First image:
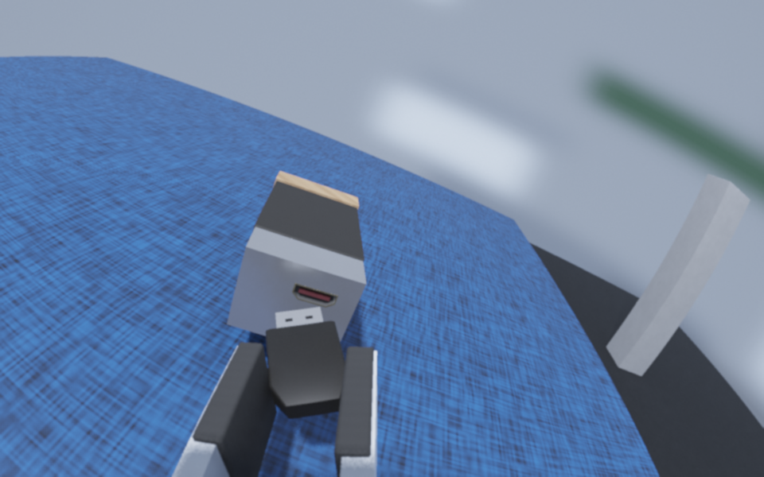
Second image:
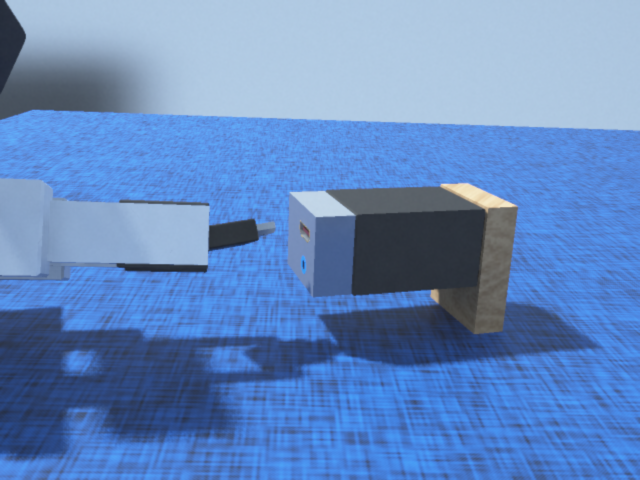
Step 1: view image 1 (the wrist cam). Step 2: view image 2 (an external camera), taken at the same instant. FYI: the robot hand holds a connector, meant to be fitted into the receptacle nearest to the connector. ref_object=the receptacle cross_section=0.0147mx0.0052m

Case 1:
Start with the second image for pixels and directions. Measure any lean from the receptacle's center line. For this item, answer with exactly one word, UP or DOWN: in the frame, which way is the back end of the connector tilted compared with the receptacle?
DOWN
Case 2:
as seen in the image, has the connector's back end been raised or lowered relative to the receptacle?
it's been lowered.
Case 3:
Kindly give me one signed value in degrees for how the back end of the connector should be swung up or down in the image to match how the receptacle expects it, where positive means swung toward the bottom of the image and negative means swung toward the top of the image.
-6.3°
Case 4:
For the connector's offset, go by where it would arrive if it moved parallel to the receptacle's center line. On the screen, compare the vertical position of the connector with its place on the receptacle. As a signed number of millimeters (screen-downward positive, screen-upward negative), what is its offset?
-2 mm
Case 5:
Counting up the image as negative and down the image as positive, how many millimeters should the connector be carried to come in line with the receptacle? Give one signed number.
+2 mm
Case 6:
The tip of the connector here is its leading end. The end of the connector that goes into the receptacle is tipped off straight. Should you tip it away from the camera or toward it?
toward
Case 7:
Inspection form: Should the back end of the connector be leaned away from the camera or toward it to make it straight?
The back end should be leaned 9.7° away from the camera.
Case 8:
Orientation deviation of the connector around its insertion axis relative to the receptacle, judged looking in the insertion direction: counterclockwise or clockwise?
counterclockwise
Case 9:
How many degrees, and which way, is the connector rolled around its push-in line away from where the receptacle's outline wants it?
22.2° counterclockwise.
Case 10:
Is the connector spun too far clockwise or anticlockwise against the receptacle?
anticlockwise
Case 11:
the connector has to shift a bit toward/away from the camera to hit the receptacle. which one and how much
toward, 4 mm
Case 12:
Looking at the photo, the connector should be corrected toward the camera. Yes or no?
Yes
